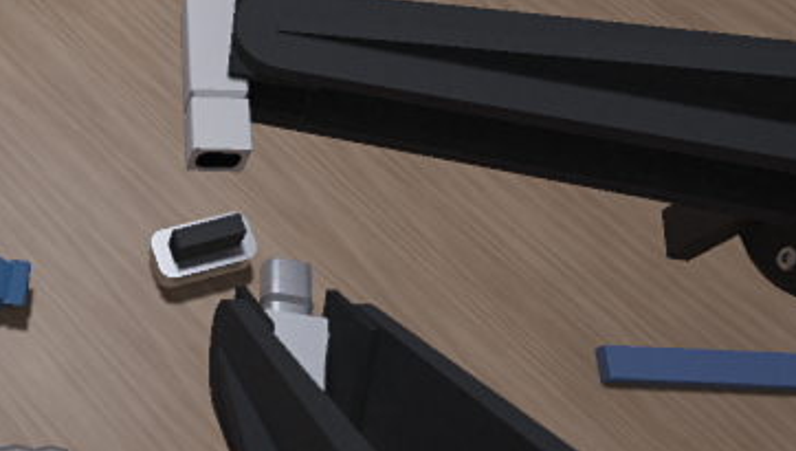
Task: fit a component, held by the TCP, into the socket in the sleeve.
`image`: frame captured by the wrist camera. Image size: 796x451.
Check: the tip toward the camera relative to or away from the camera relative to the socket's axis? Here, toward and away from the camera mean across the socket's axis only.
Toward
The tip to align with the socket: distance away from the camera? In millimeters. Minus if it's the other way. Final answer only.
4.4
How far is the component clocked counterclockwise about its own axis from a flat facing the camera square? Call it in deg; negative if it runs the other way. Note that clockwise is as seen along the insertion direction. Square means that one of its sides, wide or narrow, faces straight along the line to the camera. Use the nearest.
-22
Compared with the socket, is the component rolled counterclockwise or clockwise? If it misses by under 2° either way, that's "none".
Clockwise
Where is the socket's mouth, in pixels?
(218, 160)
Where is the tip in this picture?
(285, 266)
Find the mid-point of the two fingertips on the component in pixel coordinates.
(278, 341)
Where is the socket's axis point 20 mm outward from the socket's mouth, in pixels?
(223, 252)
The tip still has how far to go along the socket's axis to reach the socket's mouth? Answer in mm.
25.5 mm
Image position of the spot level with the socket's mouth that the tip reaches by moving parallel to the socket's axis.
(275, 142)
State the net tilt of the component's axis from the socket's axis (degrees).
6
